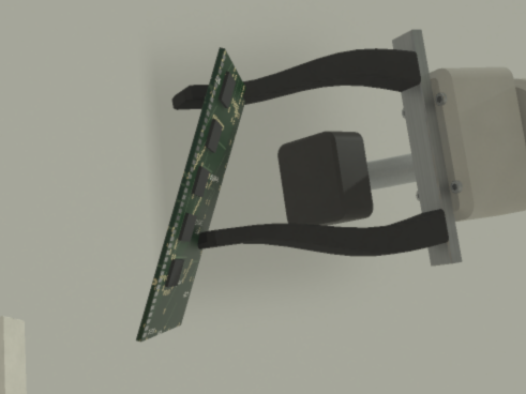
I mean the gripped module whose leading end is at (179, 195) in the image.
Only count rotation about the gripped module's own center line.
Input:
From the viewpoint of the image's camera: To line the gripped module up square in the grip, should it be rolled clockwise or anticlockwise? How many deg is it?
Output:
Anticlockwise, 26°
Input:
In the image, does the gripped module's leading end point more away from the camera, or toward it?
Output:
Toward
